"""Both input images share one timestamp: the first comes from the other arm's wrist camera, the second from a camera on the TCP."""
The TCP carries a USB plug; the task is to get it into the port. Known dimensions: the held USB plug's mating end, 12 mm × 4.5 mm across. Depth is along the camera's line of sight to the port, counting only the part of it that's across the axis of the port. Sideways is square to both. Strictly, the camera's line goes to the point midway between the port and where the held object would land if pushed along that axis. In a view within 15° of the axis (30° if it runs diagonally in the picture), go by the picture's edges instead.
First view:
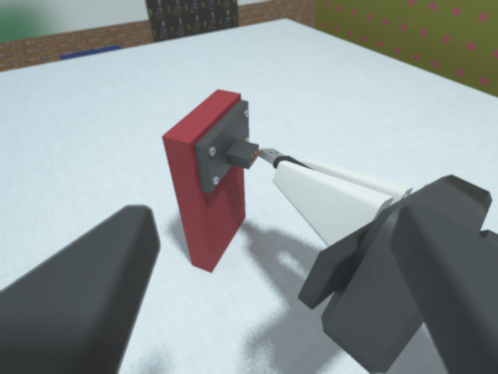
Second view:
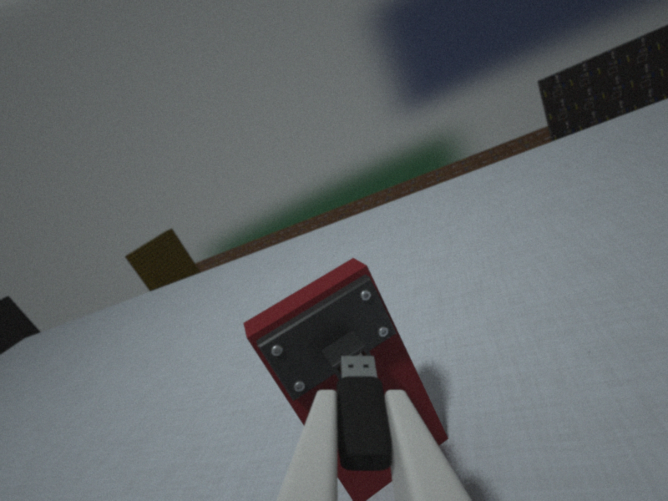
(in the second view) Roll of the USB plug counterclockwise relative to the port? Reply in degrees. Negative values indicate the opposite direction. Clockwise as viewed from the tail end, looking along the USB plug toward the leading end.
-25
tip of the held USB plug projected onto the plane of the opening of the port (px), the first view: x=255, y=149
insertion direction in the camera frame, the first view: [-0.92, -0.26, 0.30]

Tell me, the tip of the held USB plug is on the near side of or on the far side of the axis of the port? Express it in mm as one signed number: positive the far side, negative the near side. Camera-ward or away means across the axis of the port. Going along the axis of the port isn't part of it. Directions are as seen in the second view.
-4.4

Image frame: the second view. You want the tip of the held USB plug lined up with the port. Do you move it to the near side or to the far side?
far side
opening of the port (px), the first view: x=254, y=157
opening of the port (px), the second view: x=353, y=363
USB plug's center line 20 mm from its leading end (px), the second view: x=361, y=402
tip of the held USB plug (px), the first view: x=265, y=151
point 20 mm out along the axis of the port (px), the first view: x=286, y=165
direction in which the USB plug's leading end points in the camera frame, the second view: [0.00, -0.39, 0.92]

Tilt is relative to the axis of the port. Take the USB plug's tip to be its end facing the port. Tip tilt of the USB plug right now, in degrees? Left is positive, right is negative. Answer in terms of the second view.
-22°

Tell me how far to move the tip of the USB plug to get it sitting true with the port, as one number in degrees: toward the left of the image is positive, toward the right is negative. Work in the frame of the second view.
22°
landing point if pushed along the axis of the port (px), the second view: x=351, y=352
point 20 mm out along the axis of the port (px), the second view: x=375, y=392
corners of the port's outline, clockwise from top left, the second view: x=337, y=367, x=363, y=350, x=368, y=359, x=342, y=377
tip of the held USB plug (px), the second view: x=357, y=360

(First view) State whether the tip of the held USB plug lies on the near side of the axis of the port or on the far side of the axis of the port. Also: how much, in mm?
1.9 mm to the near side

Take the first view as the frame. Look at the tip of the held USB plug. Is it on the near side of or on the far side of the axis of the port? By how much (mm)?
1.9 mm to the near side

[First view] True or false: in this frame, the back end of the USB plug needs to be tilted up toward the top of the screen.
True
